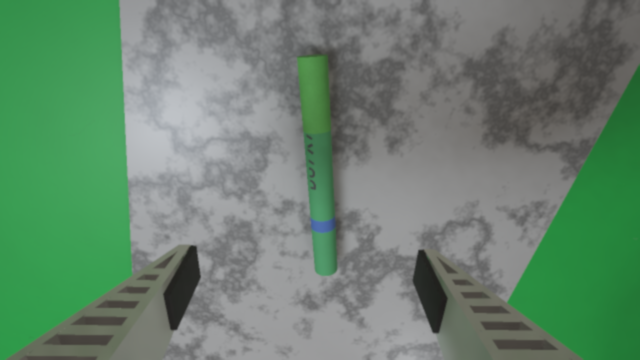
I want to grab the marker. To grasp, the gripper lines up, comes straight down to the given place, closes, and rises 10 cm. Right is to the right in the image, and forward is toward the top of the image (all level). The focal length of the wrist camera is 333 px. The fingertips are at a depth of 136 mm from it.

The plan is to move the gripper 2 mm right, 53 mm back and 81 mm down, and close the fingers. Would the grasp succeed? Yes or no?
Yes

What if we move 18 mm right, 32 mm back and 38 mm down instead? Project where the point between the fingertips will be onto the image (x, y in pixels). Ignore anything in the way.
[341, 266]

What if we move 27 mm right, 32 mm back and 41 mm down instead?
[357, 262]

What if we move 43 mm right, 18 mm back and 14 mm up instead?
[416, 322]

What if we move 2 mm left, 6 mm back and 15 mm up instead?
[302, 300]
